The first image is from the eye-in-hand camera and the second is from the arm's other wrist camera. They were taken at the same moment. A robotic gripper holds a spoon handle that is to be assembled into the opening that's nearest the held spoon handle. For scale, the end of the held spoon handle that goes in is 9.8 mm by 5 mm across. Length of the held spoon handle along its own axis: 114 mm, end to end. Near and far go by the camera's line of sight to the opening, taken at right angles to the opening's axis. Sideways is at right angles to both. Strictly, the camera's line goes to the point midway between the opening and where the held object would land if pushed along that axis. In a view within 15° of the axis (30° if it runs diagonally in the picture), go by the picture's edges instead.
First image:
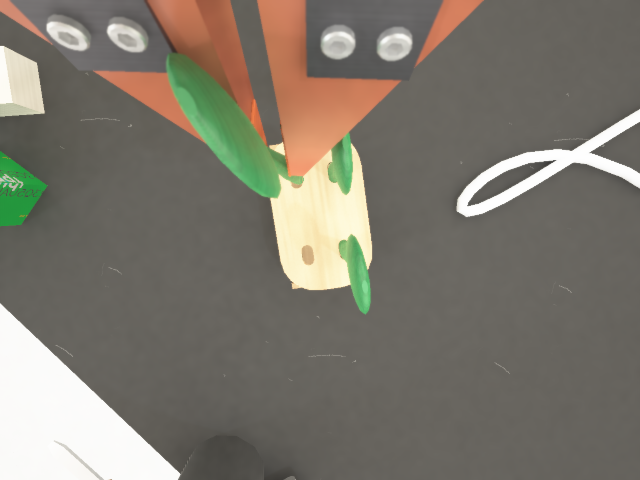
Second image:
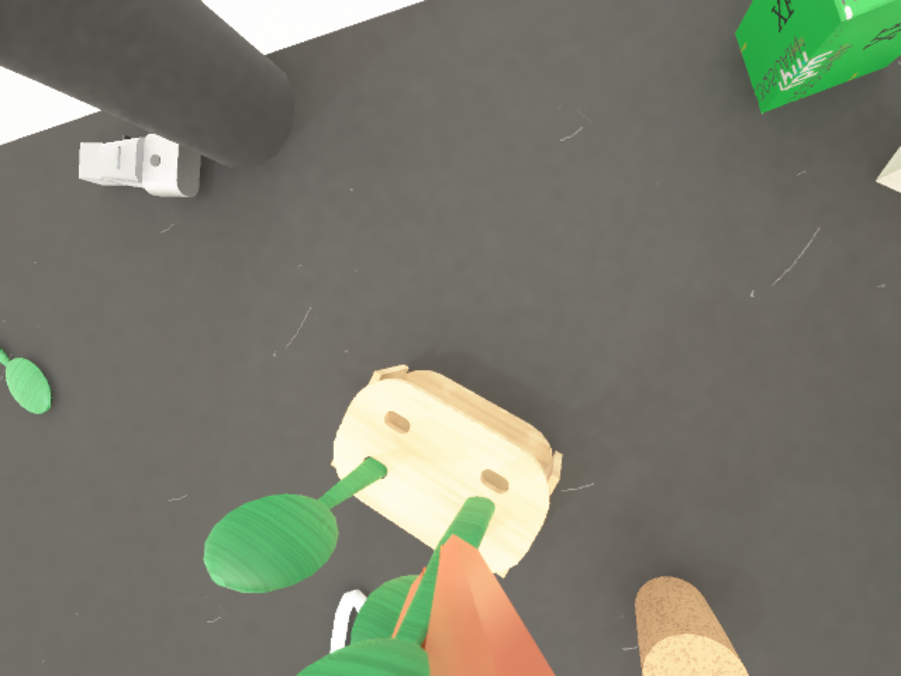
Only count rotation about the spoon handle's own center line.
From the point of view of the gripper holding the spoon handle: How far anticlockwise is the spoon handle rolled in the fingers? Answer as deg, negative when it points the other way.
32

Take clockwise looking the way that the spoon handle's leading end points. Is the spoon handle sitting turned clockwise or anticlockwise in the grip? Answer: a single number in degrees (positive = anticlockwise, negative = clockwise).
32
